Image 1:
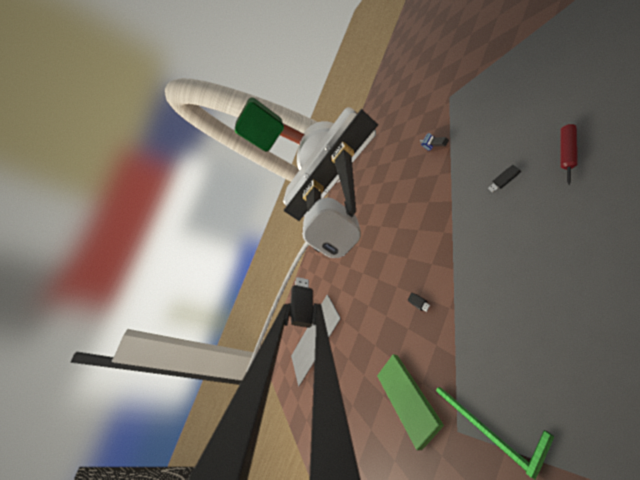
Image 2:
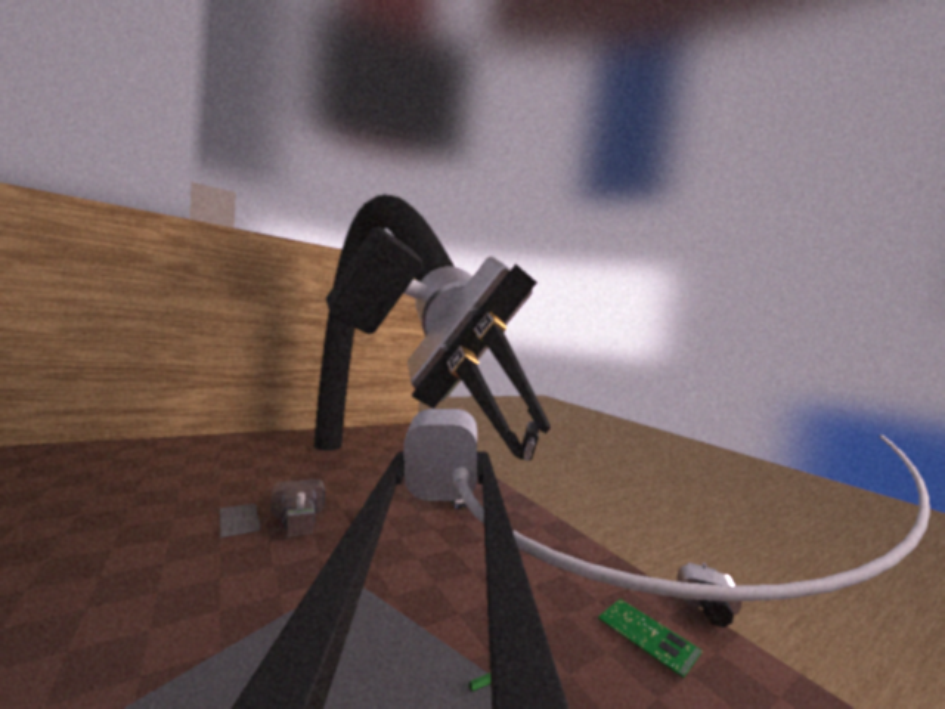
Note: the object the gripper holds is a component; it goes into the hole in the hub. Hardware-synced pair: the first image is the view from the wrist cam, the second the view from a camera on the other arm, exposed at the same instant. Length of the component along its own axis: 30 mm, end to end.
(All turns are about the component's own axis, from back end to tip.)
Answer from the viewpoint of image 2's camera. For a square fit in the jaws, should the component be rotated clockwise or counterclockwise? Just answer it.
Clockwise
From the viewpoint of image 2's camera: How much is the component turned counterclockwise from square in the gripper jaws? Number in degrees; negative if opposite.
24
